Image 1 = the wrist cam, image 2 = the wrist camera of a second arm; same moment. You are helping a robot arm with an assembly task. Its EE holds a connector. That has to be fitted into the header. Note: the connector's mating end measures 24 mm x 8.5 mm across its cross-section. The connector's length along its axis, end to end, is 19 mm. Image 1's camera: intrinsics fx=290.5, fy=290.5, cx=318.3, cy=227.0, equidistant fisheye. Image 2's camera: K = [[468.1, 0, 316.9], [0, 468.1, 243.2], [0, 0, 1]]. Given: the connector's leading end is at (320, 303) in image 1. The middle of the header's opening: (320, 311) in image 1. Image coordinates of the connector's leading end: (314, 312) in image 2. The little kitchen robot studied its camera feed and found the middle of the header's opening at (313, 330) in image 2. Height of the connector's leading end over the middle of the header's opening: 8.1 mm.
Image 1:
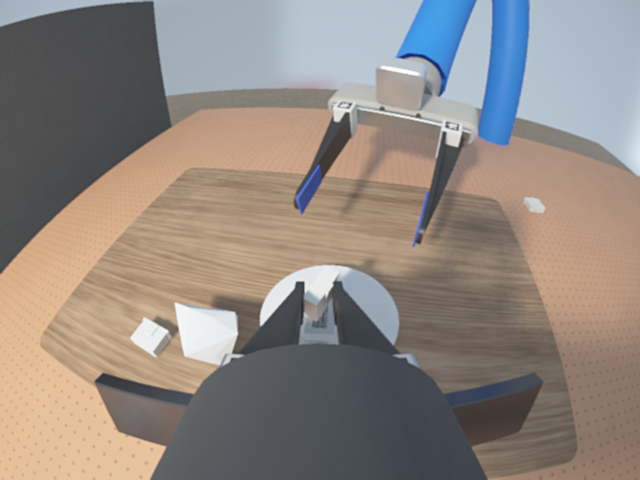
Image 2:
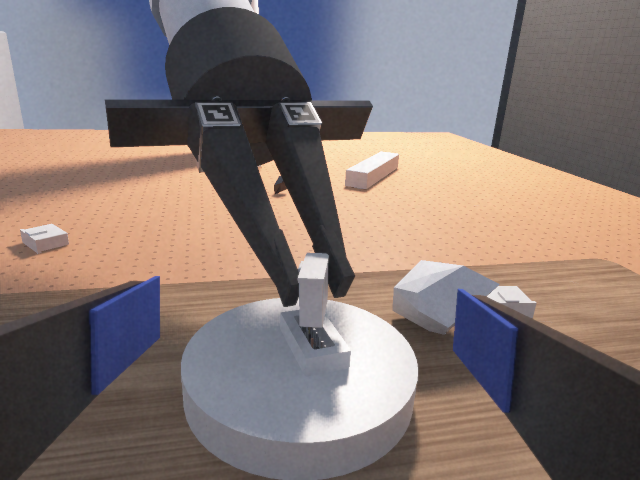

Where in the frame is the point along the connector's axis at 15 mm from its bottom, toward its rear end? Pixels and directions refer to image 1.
(321, 289)
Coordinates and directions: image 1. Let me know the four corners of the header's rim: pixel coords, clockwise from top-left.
(314, 295), (328, 296), (326, 328), (311, 327)
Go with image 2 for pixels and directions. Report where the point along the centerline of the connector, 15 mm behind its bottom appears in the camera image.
(314, 275)
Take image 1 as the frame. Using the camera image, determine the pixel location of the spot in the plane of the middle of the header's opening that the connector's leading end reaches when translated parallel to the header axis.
(320, 311)
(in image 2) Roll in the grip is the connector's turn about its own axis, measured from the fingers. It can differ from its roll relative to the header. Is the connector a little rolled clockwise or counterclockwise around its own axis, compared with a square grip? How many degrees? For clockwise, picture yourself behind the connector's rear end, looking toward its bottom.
Clockwise, 30 degrees
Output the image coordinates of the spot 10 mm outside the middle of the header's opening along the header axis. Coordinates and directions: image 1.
(320, 301)
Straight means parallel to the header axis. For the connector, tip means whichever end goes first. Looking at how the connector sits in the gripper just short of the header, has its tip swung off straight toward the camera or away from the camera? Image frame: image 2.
Its tip has swung 3° toward the camera.
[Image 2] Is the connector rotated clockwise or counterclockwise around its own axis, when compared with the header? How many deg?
Clockwise, 26 degrees
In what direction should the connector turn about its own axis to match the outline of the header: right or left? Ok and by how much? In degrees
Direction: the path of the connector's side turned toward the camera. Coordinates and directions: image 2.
Right, 26 degrees
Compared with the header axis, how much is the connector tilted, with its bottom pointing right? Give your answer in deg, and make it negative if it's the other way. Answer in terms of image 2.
2
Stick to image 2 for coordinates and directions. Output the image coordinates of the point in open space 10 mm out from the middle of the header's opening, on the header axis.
(314, 307)
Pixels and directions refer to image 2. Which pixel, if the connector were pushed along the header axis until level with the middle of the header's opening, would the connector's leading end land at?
(313, 330)
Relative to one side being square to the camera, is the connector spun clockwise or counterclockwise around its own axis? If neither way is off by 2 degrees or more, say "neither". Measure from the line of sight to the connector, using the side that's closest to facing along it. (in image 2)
Clockwise
